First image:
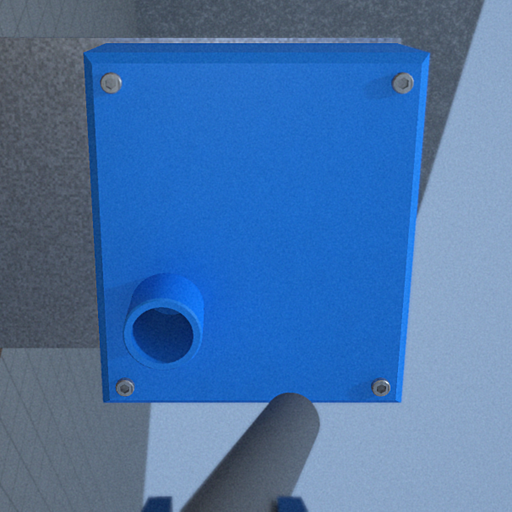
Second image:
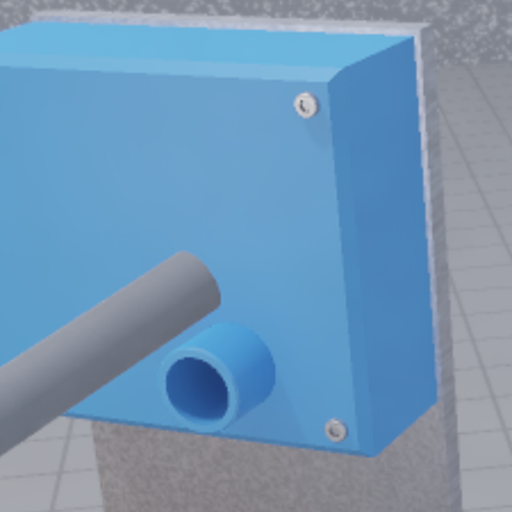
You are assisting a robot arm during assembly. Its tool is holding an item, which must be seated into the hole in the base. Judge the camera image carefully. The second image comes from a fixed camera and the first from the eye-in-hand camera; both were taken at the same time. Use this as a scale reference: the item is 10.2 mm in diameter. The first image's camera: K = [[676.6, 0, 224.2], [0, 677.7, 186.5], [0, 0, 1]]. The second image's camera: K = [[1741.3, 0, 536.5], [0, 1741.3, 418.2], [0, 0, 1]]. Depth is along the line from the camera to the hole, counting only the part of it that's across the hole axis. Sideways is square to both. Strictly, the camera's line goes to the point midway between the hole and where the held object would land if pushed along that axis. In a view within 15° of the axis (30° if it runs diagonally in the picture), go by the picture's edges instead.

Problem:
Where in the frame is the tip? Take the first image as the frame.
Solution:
(291, 421)
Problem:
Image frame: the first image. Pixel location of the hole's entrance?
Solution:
(162, 335)
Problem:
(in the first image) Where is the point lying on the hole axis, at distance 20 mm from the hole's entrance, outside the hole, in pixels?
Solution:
(151, 395)
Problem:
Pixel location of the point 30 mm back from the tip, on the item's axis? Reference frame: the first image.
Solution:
(256, 477)
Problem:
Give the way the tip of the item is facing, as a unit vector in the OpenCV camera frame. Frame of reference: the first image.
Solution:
[0.25, 0.08, 0.96]
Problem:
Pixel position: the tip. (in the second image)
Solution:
(197, 280)
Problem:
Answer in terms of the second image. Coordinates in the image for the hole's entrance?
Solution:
(197, 391)
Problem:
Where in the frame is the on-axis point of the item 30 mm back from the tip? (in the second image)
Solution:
(39, 385)
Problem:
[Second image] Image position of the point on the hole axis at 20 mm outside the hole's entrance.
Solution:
(128, 438)
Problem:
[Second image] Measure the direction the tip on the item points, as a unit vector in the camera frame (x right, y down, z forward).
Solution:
[0.64, -0.54, 0.55]
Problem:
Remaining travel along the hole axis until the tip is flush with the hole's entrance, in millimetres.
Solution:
12.0 mm
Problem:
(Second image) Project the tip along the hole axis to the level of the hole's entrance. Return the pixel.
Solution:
(237, 257)
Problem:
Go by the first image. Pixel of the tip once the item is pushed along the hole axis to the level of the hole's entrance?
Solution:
(285, 384)
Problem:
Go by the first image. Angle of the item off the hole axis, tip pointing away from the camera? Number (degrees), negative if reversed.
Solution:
+20
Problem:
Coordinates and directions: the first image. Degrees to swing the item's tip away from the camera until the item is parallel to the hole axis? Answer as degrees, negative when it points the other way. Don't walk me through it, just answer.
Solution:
-20
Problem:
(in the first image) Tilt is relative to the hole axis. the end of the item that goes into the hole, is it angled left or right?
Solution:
right
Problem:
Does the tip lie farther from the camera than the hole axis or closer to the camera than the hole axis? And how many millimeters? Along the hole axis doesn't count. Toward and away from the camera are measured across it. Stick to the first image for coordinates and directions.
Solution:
farther, 10.6 mm
